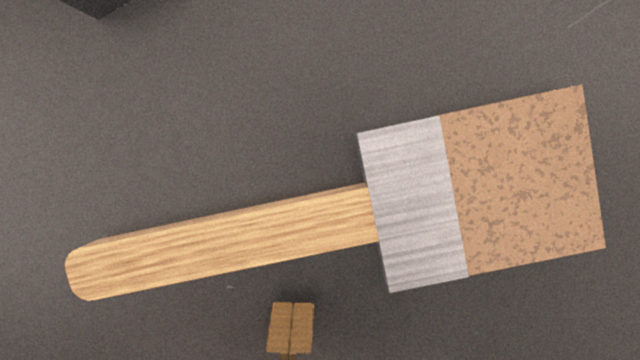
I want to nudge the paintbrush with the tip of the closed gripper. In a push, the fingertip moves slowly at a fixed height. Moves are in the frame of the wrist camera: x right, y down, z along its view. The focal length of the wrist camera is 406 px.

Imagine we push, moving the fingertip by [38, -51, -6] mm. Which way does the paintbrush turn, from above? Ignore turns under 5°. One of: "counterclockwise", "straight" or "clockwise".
clockwise

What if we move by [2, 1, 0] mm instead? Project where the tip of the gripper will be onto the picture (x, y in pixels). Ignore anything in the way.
[300, 316]
